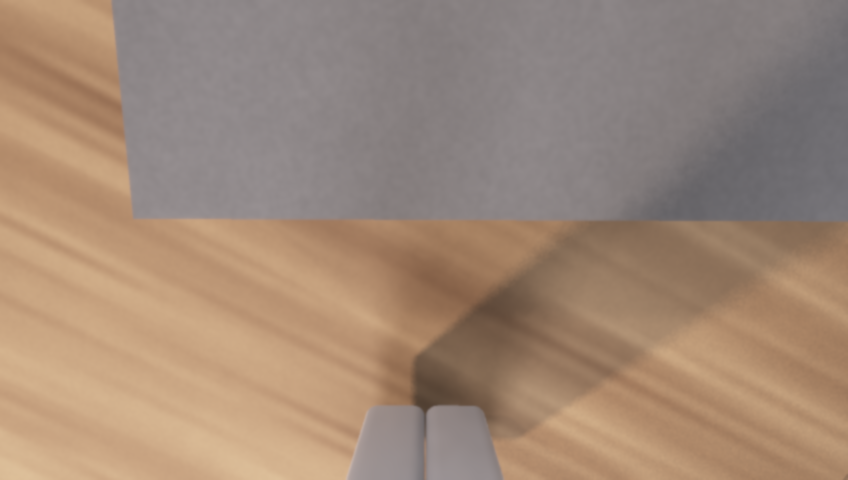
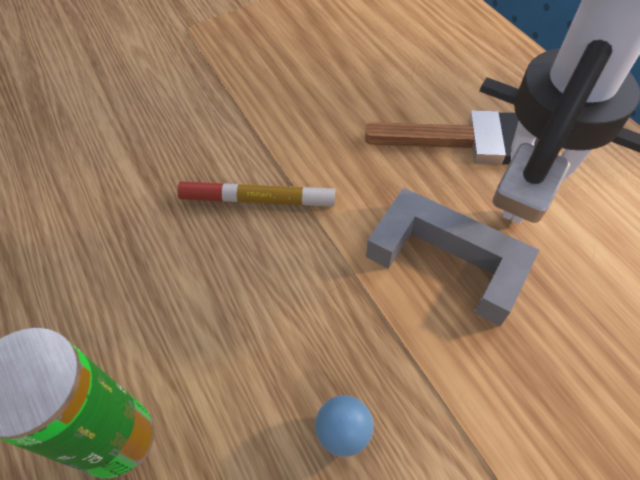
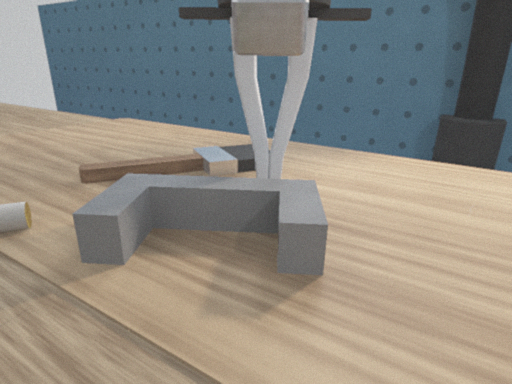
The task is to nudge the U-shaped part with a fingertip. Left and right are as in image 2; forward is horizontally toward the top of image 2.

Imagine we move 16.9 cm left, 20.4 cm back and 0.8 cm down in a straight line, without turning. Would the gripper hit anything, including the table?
Yes
